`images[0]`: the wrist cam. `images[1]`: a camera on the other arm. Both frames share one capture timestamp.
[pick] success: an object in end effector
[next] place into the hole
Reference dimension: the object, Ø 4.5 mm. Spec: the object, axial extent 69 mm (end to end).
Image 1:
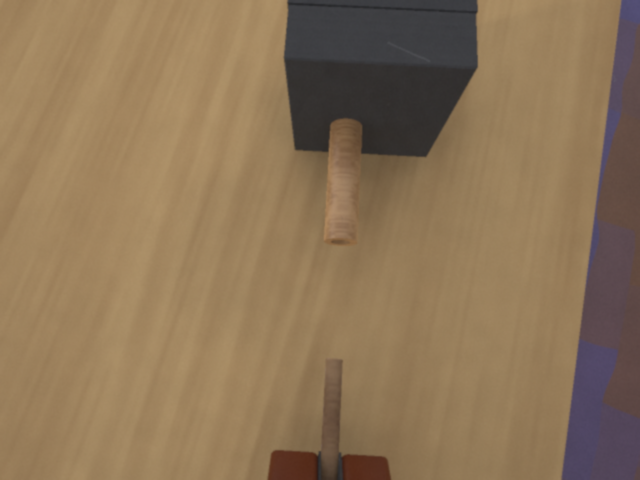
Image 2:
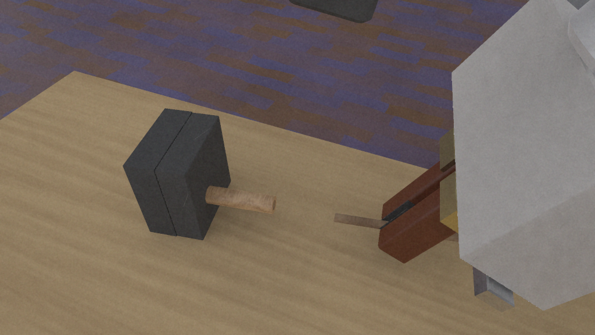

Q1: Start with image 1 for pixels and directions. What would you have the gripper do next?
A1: Move the object 2.0 mm toward the camera. Then guide it straight in.
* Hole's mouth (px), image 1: (340, 242)
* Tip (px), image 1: (334, 358)
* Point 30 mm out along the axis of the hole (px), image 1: (335, 355)
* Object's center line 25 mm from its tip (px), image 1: (329, 463)
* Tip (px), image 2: (334, 217)
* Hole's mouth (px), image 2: (274, 204)
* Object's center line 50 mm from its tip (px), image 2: (438, 234)
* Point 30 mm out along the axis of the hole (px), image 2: (332, 214)
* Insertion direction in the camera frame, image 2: [-0.97, -0.14, 0.18]
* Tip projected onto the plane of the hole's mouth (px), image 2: (274, 207)
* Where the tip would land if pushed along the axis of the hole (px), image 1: (339, 243)

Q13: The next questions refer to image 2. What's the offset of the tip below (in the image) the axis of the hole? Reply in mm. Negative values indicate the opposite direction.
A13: 1.4

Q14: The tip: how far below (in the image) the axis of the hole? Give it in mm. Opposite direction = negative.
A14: 1.4
